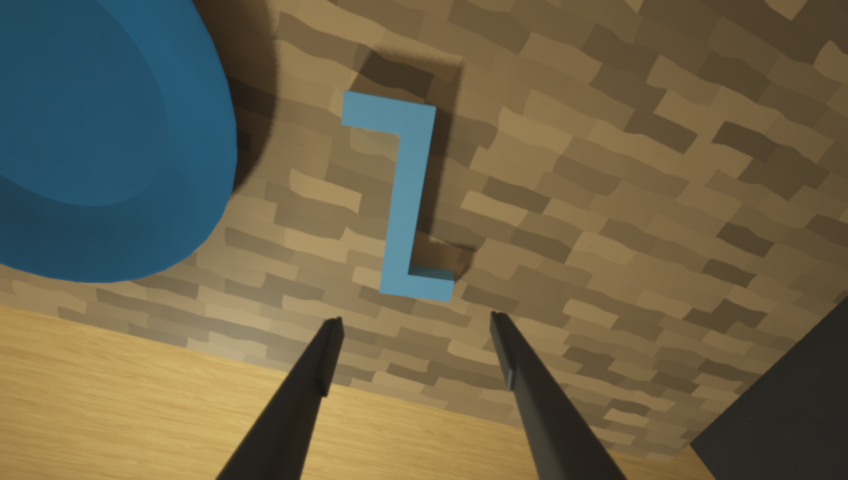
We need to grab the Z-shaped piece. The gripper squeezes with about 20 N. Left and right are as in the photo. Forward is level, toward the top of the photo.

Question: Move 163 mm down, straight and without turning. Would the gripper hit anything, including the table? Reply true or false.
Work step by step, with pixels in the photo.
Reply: Path of the gripper's tip: [416, 323] to [415, 194]
Height above the table: 152 mm to -11 mm
After 152 mm, a finger hits the table at [452, 202].
Answer: true
